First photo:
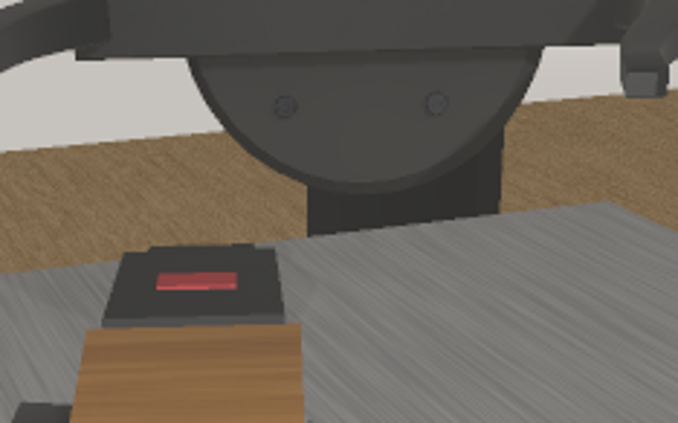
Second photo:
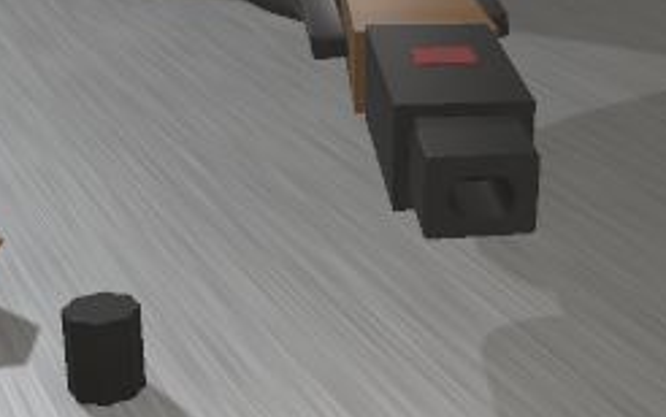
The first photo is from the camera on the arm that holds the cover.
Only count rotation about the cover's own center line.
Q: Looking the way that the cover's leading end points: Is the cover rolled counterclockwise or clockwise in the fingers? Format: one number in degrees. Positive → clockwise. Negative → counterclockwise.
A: -6
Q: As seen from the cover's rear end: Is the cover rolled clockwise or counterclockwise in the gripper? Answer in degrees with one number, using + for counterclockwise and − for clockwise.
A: 6
